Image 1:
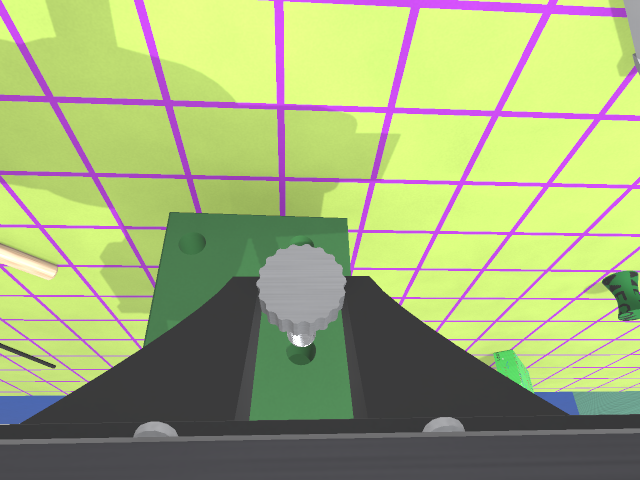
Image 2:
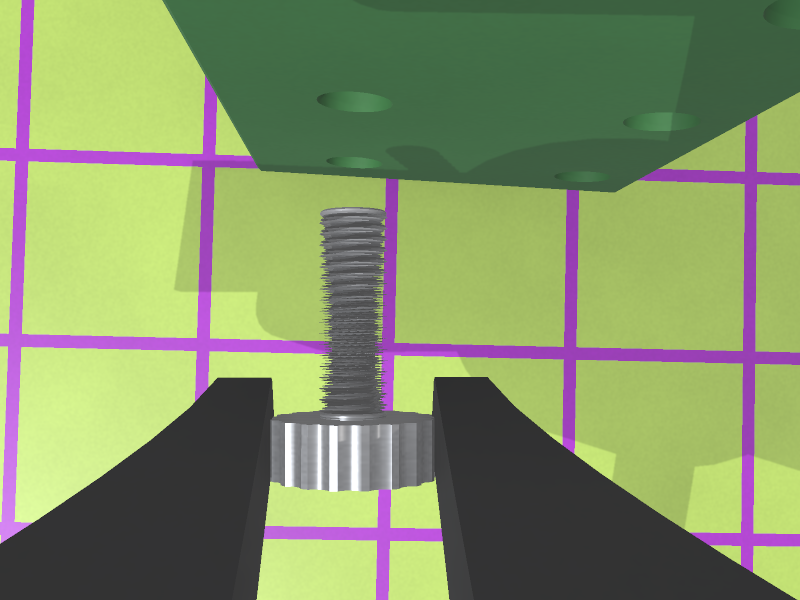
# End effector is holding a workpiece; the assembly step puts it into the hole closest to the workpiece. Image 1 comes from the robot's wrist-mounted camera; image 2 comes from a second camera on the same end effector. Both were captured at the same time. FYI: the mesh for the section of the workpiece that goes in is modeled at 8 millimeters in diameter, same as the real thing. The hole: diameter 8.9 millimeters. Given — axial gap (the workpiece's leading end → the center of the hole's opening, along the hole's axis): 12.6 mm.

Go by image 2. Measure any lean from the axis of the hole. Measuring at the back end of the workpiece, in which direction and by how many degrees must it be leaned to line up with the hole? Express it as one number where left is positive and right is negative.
+3°
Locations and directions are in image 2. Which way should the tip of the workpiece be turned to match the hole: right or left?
Right
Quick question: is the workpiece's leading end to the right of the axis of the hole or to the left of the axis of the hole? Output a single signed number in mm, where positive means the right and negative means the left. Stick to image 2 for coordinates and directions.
+1
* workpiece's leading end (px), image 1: (301, 333)
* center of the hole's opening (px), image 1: (301, 350)
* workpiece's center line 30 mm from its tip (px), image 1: (301, 282)
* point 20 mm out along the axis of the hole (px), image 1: (305, 324)
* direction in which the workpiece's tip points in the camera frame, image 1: [-0.03, 0.54, 0.84]
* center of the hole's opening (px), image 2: (354, 102)
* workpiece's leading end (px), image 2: (353, 211)
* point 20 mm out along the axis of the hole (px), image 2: (345, 274)
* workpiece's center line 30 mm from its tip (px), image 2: (353, 471)
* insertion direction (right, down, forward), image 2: [0.05, -1.00, 0.04]
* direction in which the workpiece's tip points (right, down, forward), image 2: [0.00, -1.00, 0.03]
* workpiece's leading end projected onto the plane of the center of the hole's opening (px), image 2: (359, 103)
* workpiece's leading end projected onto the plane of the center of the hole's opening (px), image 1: (299, 349)
